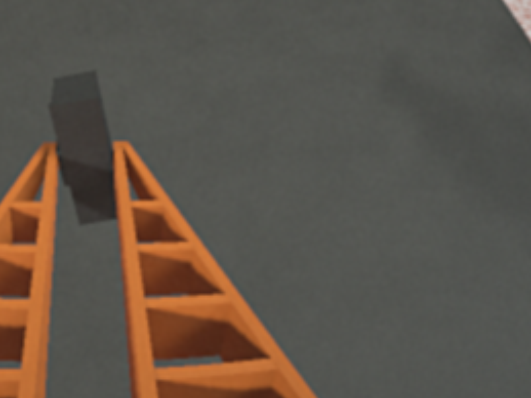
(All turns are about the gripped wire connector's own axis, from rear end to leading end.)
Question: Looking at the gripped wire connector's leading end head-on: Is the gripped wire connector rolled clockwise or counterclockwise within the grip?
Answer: Clockwise
